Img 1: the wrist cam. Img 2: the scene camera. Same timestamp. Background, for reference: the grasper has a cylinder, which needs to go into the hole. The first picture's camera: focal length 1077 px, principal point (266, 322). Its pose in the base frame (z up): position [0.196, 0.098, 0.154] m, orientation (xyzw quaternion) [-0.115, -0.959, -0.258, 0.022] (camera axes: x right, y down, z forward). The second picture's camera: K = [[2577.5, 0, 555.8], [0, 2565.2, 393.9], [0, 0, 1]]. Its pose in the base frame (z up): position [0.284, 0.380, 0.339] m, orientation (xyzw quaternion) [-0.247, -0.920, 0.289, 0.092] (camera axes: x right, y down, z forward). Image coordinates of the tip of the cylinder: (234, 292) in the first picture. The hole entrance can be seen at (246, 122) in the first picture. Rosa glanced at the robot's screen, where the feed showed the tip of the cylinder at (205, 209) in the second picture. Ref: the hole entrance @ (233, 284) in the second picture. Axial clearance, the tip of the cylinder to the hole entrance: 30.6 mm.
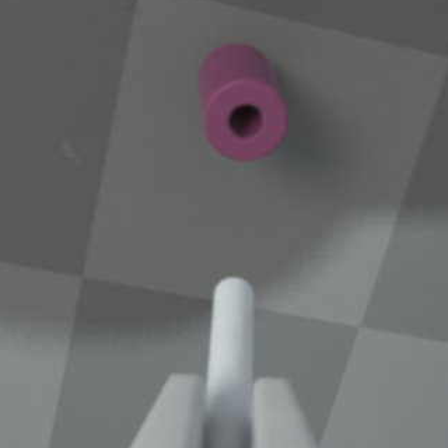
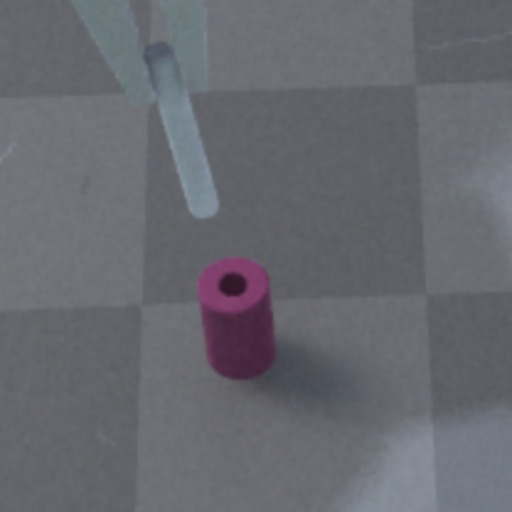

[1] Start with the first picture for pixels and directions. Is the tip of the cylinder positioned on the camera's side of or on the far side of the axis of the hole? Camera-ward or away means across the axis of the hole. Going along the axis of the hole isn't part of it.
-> Far side
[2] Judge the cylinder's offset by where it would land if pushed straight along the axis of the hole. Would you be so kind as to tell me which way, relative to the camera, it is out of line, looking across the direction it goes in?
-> Away from the camera
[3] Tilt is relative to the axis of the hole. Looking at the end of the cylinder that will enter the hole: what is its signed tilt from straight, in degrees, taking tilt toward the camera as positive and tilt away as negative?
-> -2.3°
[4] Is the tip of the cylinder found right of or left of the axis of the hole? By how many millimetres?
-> Left, 6 mm
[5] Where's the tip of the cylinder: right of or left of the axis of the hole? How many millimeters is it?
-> Left, 6 mm
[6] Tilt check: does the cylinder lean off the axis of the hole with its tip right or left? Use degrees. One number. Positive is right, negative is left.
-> 5.2
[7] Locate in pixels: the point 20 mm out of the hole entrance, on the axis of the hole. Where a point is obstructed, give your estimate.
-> (261, 178)
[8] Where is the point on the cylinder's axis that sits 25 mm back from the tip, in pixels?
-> (228, 416)
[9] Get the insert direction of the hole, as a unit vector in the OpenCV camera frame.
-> [-0.10, -0.49, 0.87]
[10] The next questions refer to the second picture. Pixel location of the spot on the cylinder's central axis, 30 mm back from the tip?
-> (164, 70)
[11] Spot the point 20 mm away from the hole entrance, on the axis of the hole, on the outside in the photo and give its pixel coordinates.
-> (223, 202)
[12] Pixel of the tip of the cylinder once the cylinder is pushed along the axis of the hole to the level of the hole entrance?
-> (222, 334)
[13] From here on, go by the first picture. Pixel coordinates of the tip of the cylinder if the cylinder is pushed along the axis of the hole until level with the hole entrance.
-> (217, 187)
